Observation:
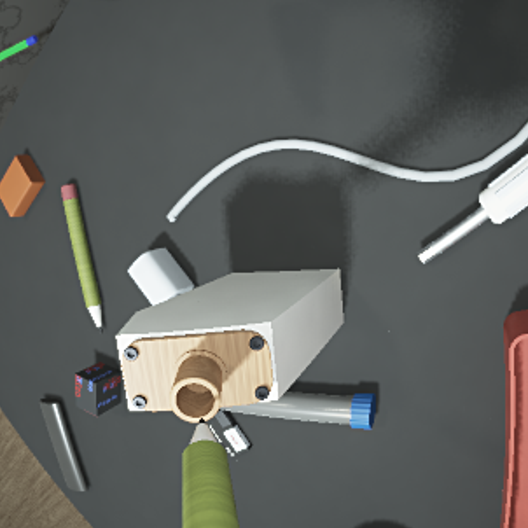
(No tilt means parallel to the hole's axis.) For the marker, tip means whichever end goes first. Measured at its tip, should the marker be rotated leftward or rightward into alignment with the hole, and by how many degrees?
Rightward, 6°
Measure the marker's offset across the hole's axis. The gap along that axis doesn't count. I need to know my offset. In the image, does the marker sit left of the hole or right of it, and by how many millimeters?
Right of it, 4 mm
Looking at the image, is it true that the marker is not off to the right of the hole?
No
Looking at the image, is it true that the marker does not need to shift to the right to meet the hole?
Yes
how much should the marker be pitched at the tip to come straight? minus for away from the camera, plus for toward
-2°
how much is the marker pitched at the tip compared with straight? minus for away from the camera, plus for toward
+2°
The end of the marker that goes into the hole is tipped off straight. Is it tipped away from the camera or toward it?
toward
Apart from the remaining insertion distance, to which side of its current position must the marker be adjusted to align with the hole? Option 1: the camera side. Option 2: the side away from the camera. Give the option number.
1
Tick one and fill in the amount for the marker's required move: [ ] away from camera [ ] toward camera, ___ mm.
Toward camera, 4 mm
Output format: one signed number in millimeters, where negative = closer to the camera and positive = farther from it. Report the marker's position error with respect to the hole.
4
